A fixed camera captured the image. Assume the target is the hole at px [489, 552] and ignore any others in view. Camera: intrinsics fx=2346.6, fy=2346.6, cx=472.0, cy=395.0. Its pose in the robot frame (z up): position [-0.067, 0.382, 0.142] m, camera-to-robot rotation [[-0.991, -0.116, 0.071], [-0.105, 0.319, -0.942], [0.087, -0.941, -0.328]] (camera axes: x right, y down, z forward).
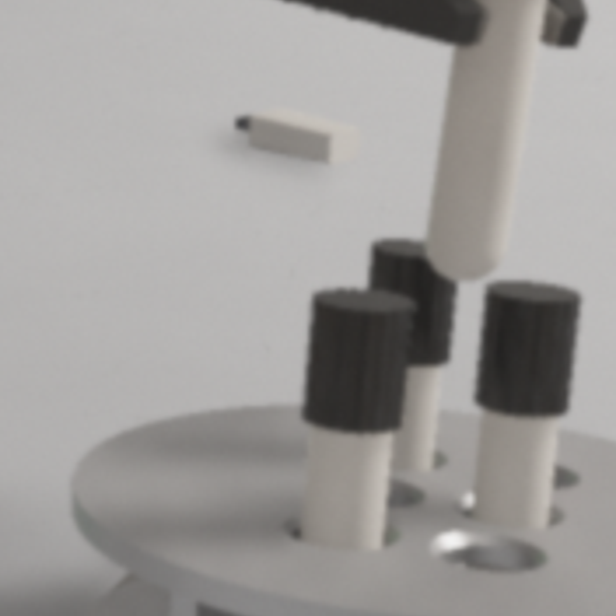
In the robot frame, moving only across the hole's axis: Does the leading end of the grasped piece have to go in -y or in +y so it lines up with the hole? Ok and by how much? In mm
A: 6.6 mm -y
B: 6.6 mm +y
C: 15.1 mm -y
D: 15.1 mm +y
B

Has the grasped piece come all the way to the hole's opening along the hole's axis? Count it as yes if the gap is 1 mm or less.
no

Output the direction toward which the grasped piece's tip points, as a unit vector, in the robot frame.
[0.05, 0.06, -1.00]

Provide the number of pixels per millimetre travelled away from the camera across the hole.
2.6

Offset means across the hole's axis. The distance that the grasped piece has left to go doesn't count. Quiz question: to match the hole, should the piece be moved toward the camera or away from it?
Toward it

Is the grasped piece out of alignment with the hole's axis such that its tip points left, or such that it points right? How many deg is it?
3° left

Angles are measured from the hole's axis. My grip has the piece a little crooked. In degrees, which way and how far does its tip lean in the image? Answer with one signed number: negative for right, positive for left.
3°

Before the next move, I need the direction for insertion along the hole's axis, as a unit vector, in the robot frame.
[0.00, 0.09, -1.00]

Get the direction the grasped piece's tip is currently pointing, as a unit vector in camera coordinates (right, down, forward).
[-0.15, 0.95, 0.27]

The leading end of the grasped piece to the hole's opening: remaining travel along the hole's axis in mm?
31.3 mm

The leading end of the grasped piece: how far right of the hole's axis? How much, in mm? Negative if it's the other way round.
-6.8

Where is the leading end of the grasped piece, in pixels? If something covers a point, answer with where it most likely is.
(460, 279)

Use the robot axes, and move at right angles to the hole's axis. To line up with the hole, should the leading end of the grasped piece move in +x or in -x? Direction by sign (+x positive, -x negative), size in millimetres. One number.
-7.3

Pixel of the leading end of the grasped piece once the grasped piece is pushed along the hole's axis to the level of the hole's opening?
(435, 528)

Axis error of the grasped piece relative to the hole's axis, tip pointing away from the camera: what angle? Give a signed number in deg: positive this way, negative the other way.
2
